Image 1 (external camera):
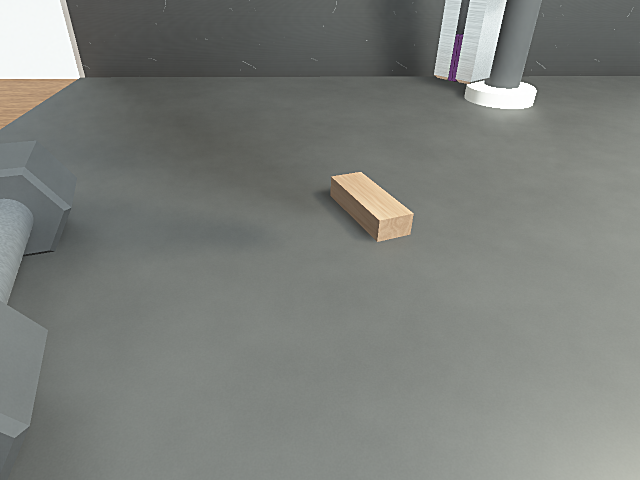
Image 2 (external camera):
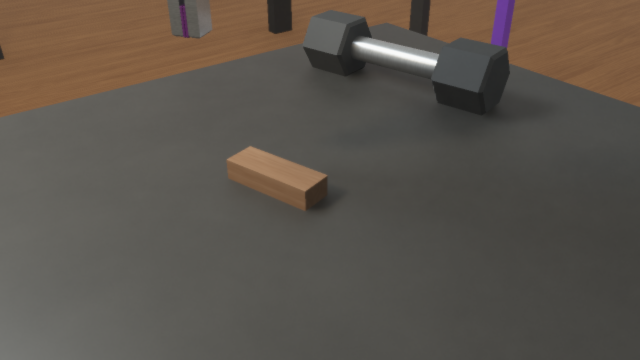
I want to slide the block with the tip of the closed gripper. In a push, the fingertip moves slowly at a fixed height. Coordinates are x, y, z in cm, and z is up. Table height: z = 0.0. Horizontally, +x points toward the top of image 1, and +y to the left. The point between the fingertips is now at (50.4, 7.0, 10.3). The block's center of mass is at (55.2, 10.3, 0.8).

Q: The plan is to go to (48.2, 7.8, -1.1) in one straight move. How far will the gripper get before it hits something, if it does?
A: About 10.6 cm
